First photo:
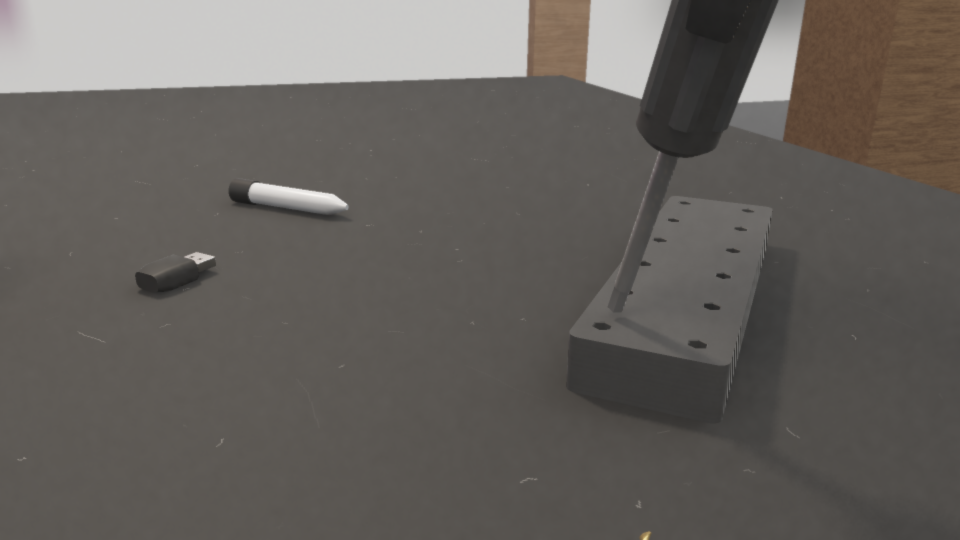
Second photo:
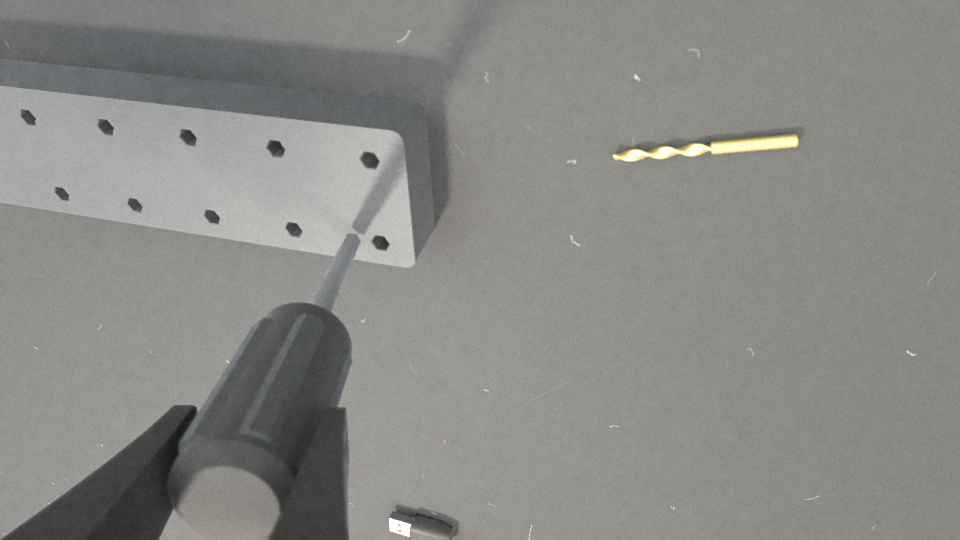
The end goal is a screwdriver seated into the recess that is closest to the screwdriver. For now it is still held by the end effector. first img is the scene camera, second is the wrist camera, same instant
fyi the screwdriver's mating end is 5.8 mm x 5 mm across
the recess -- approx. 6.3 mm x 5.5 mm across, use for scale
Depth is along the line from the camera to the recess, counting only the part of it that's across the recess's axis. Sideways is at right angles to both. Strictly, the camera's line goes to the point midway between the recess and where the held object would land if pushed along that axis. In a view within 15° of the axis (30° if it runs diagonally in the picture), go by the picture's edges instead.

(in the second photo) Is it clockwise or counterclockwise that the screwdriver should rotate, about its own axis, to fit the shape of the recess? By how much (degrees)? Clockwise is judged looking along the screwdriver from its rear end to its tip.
0.0°

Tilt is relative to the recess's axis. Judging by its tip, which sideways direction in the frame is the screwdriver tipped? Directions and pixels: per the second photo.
Left

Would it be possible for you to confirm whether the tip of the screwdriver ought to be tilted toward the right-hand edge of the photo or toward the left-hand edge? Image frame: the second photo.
It ought to be tilted toward the right-hand edge.

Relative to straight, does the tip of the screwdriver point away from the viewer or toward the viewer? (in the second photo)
away

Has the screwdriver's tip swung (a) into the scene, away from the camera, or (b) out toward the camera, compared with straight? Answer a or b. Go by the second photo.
a
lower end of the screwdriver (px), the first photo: [615, 307]
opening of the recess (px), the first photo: [602, 325]
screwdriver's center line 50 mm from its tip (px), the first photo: [657, 187]
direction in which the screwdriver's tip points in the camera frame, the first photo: [-0.13, 0.74, 0.66]
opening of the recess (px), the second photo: [380, 243]
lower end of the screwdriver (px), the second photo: [352, 240]
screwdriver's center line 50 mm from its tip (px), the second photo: [320, 309]
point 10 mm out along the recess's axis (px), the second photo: [368, 260]
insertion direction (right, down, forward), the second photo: [0.27, -0.59, 0.76]
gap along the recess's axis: 3.4 mm
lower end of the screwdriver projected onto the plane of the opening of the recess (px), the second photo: [356, 234]
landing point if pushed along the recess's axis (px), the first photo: [614, 317]

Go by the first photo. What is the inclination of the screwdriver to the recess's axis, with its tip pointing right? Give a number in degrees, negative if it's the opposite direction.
-10.4
